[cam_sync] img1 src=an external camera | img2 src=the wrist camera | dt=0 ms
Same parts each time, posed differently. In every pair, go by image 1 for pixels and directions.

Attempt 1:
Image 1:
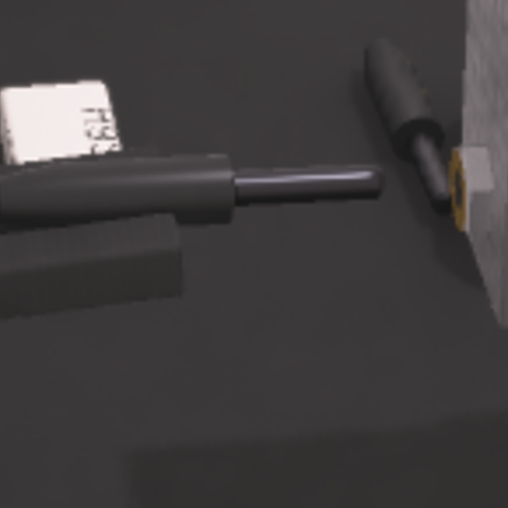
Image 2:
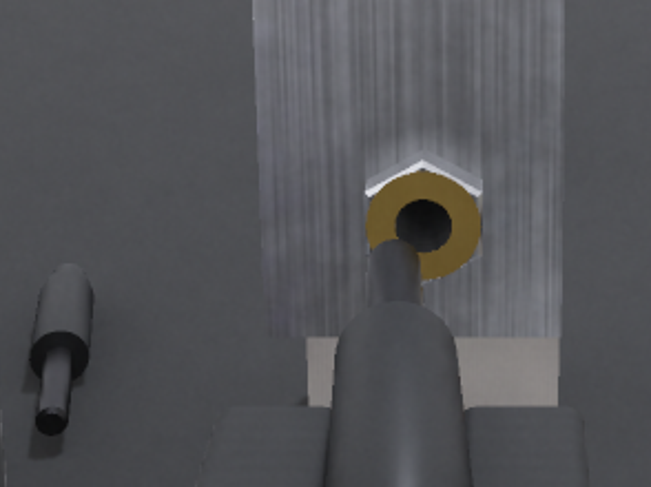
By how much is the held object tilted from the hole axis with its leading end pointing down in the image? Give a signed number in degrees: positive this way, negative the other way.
1

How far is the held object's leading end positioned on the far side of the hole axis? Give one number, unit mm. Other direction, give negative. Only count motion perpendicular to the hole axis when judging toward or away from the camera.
1.2

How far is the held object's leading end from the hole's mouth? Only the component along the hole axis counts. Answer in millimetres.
8.6 mm

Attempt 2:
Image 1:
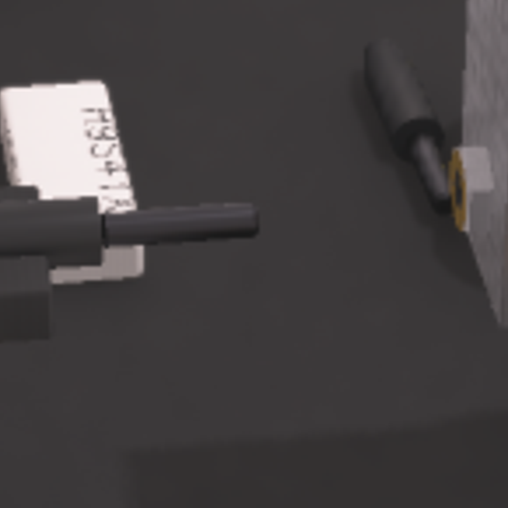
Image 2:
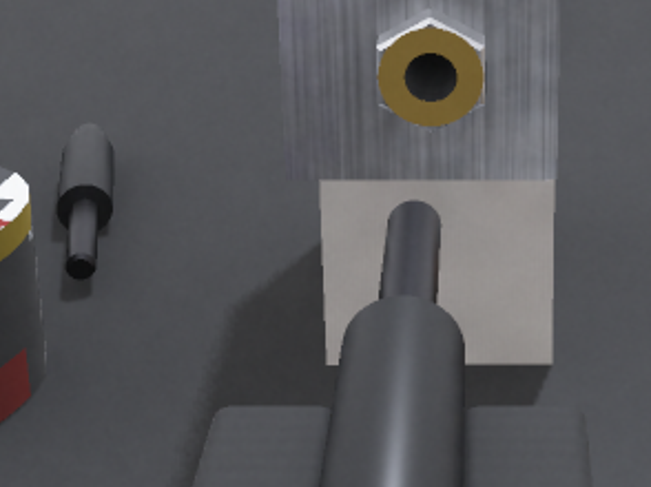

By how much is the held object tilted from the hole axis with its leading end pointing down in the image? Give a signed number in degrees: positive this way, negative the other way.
0

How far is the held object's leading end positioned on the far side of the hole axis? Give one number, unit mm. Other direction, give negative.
1.7

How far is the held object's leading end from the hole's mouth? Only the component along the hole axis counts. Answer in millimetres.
23.0 mm

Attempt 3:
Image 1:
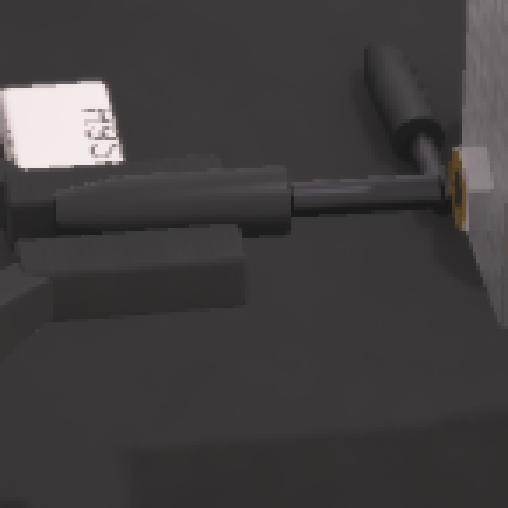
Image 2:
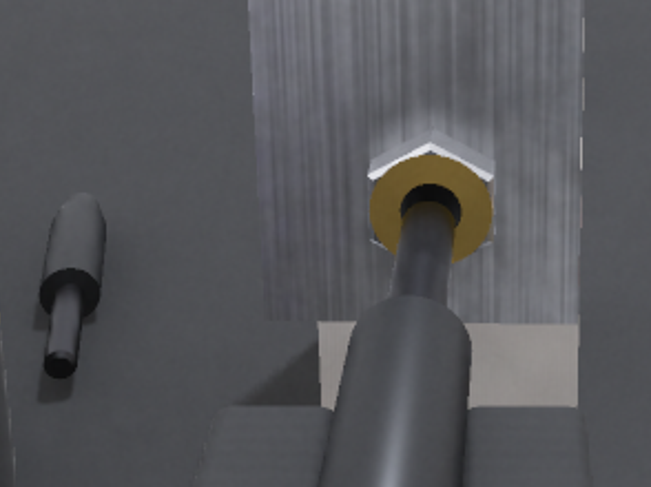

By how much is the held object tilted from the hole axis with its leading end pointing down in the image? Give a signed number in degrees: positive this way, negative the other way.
0

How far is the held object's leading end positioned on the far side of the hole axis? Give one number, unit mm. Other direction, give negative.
0.0

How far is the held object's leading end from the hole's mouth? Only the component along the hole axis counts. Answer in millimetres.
1.8 mm

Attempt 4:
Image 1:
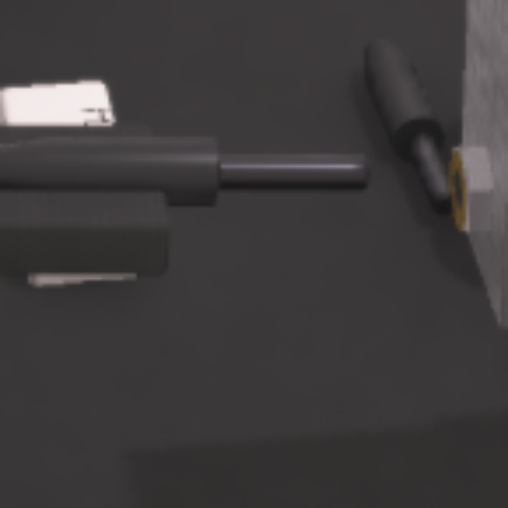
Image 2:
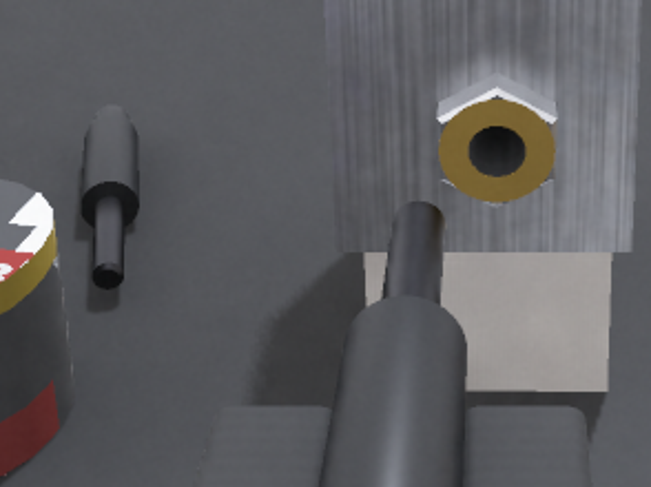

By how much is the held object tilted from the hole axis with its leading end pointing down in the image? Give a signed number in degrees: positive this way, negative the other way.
4

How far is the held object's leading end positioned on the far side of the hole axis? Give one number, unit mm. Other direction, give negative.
5.3

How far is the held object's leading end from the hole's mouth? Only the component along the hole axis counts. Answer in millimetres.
9.5 mm

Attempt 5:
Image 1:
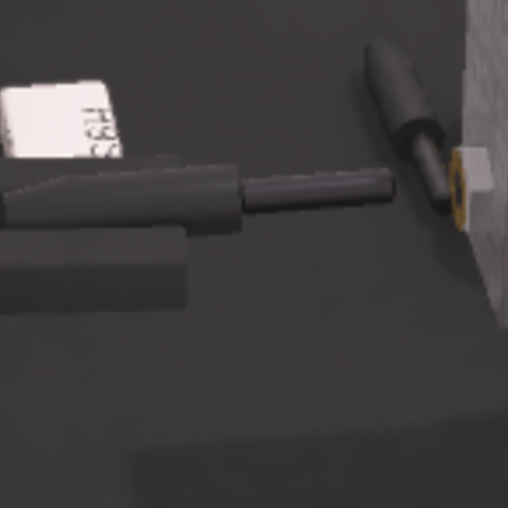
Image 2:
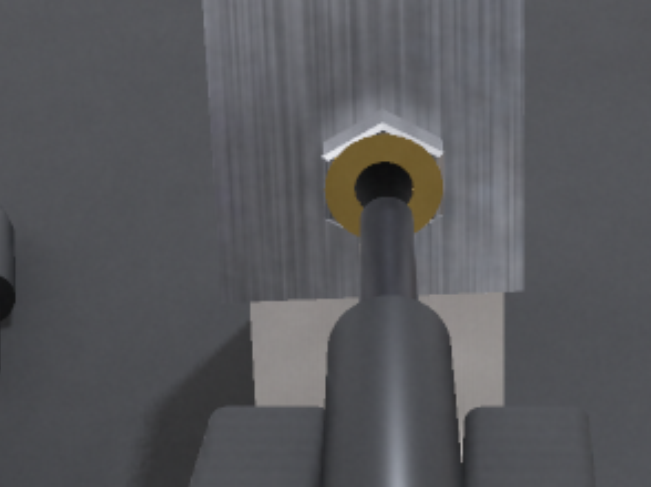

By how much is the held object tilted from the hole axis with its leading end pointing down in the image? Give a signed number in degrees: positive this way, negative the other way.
-1

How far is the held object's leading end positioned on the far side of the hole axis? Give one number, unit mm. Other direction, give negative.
-0.8

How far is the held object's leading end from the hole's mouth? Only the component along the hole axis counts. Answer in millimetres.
7.5 mm

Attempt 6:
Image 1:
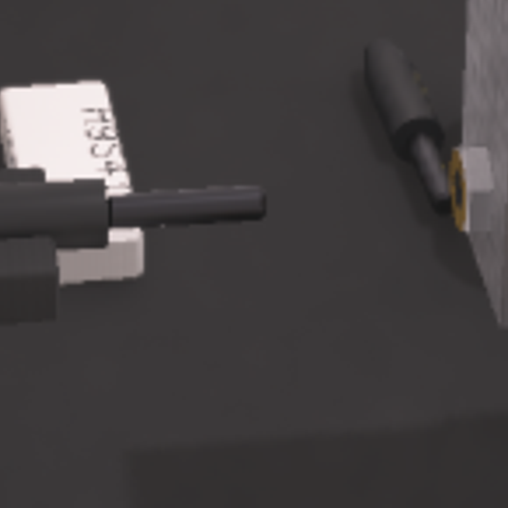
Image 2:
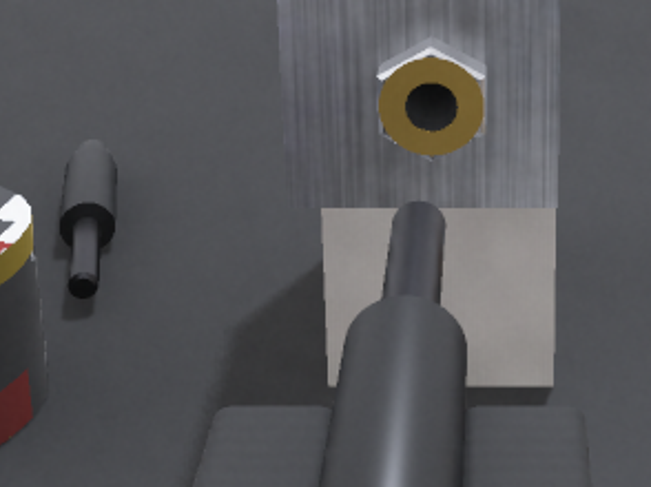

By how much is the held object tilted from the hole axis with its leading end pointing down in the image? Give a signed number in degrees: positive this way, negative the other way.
0

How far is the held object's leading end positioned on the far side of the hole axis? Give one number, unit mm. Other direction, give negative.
0.0

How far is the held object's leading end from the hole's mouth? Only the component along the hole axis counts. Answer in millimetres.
22.3 mm
